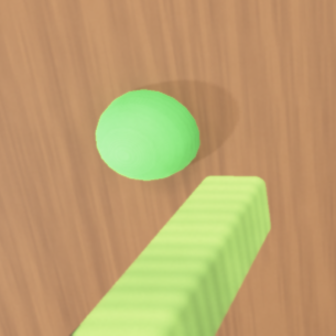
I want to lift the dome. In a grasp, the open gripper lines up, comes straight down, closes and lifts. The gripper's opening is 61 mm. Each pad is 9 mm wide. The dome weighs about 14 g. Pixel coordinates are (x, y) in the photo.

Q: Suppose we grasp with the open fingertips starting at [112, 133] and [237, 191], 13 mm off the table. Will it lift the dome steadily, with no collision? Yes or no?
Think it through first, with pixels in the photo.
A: Way in: a finger hits the dome at [103, 137].
Answer: No
